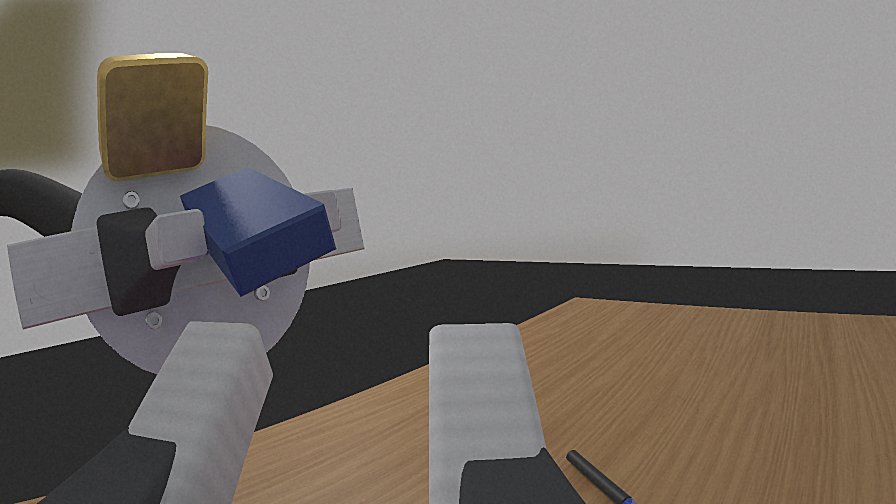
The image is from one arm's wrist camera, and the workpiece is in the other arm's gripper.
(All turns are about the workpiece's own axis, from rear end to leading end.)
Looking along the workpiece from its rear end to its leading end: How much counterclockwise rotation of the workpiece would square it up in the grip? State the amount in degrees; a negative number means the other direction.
16
